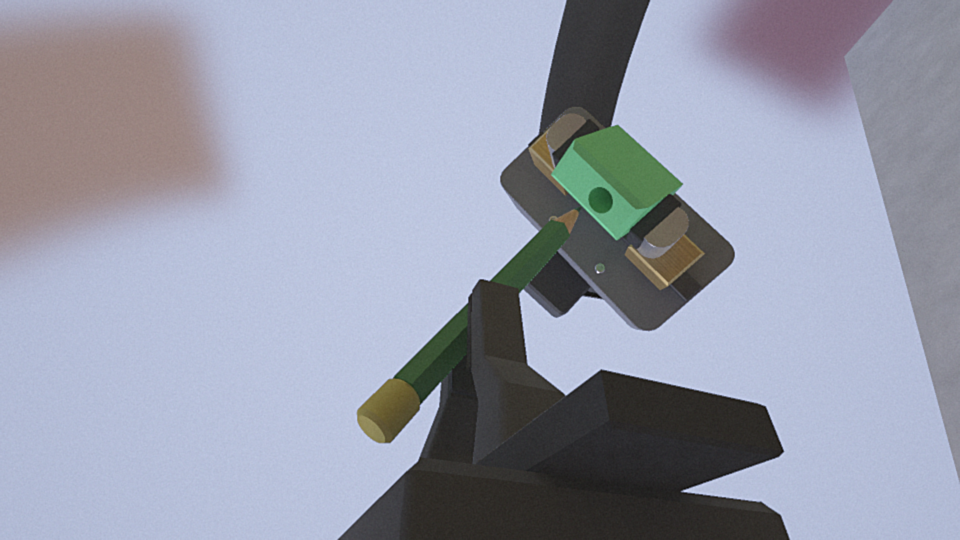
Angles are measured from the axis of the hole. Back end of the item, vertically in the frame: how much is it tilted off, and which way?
10.2°, down

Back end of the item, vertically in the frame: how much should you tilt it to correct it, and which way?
10.2°, up

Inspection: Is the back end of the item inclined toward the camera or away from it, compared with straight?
The back end is inclined 3.1° toward the camera.

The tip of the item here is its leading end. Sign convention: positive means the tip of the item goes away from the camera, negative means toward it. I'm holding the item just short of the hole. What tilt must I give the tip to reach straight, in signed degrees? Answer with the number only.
-3.1

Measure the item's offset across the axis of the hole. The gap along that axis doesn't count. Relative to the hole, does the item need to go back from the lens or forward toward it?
Forward toward the lens, 1.3 mm.

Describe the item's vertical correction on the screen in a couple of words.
Move it down

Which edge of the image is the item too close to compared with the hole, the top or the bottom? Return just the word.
top
